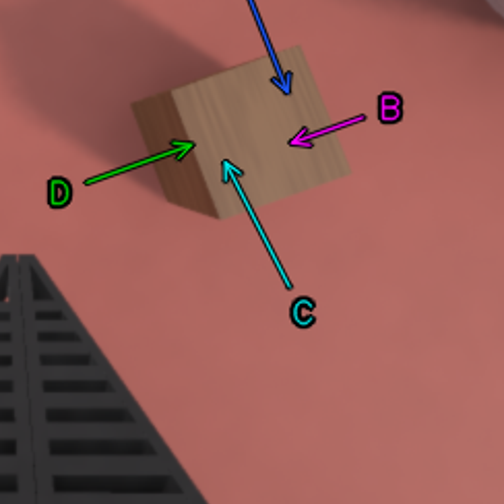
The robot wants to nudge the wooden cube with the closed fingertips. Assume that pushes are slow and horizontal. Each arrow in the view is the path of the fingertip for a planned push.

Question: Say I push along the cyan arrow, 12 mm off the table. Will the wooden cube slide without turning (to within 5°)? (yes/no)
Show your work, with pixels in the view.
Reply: The push goes from (289, 287) to (225, 162).
In the view, it goes mostly up.
The center of mass is at (225, 133). Projected to the push's height, it's at (210, 134).
The push's line passes through the center of mass.
Pushing up, through the center of mass, slides it with almost no turn.
Answer: yes
